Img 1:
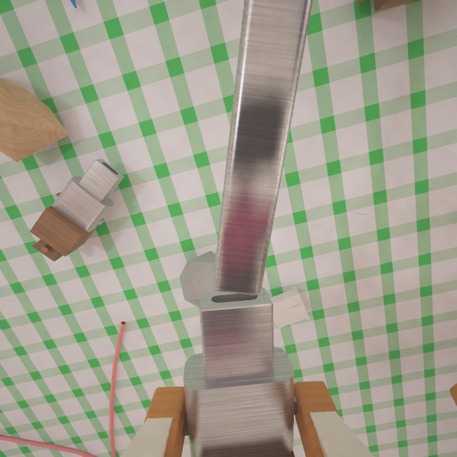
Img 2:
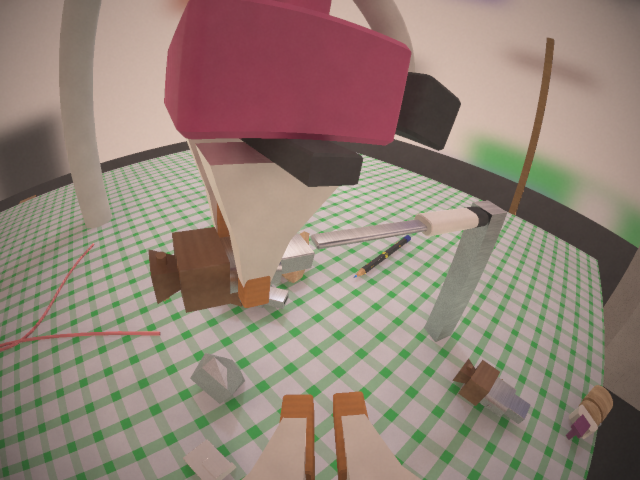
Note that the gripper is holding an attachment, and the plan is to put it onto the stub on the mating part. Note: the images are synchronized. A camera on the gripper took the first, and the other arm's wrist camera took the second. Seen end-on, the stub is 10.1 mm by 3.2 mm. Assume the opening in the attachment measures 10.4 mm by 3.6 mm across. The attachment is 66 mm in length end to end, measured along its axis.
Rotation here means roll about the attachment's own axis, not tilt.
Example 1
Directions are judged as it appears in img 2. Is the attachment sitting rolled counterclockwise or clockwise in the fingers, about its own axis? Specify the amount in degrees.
5° clockwise
